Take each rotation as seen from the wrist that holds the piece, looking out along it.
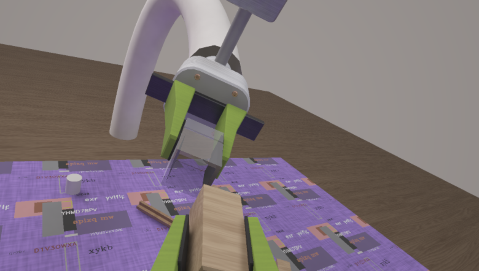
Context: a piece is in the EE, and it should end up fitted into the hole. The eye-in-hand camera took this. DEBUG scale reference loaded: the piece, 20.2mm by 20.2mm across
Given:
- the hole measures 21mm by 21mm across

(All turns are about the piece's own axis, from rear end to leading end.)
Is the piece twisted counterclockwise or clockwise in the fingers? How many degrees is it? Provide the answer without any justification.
clockwise, 22°
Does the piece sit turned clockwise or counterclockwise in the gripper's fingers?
clockwise
